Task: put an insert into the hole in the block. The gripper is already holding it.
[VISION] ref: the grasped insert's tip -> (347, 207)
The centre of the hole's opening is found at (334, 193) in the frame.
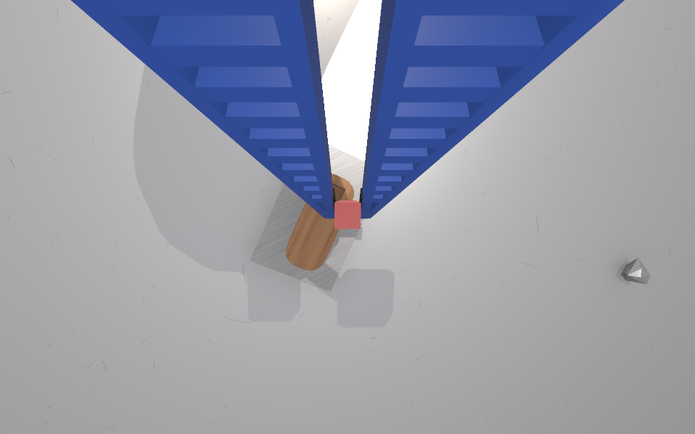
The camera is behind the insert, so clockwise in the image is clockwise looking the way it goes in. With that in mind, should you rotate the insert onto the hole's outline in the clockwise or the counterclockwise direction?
Rotate it in the clockwise direction.
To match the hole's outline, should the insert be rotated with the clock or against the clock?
with
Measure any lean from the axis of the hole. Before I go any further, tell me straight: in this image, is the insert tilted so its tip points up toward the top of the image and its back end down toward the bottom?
No
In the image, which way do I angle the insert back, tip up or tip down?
Tip up
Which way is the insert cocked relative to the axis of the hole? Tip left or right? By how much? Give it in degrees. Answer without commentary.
7 degrees right
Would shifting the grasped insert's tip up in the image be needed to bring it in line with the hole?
yes
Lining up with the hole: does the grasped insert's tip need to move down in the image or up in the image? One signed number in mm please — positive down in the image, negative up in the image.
-9.2
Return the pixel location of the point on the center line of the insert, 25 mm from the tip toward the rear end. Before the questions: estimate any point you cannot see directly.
(347, 209)
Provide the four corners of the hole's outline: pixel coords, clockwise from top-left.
(330, 182), (345, 189), (338, 204), (323, 197)
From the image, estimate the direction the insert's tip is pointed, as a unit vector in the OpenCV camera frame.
[0.00, -0.07, 1.00]
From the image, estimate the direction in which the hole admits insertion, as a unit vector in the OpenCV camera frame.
[-0.13, -0.13, 0.98]
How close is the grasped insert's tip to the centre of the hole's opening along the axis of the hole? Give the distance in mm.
Unclear when looking along the axis: about 0 to 9 mm. A look from the side would help.
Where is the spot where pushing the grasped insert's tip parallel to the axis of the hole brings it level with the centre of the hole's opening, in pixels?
(347, 207)
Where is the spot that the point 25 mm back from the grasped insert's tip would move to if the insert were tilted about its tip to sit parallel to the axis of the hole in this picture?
(353, 211)
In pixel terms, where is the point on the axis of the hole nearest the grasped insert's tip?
(334, 193)
